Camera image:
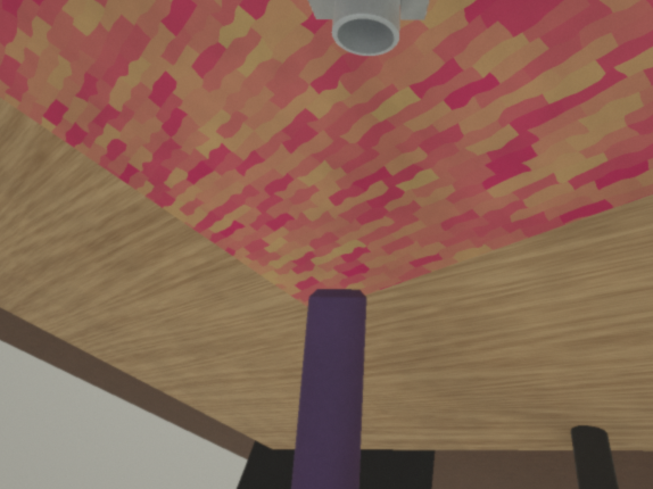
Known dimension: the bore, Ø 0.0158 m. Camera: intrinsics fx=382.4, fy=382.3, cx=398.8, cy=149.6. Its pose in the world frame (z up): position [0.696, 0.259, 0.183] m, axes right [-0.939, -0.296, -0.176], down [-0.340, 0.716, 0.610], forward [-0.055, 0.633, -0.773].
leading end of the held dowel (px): (338, 289)
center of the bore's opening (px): (365, 37)
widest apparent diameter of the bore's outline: 57 px
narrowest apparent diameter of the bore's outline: 35 px
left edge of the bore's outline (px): (337, 34)
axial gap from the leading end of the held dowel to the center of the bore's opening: 65.9 mm
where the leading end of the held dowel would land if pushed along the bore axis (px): (355, 43)
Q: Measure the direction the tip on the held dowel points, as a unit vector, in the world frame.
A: [0.29, -0.45, -0.85]
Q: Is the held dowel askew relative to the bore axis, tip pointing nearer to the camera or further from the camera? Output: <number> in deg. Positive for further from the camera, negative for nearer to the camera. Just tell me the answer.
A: 1
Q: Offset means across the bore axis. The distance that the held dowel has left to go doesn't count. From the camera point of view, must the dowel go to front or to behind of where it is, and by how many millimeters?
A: To front, 3.3 mm
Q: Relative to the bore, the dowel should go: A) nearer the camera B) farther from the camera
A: A
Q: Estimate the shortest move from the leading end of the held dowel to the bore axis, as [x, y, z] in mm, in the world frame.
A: [-2.5, -3.4, 1.0]
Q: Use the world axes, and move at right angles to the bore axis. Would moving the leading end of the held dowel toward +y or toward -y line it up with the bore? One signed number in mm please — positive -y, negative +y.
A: 3.4
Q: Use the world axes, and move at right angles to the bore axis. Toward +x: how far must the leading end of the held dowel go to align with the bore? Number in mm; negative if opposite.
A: -2.5
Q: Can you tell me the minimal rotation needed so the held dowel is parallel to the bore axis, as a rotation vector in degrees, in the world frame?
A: [-1, 0, 0]
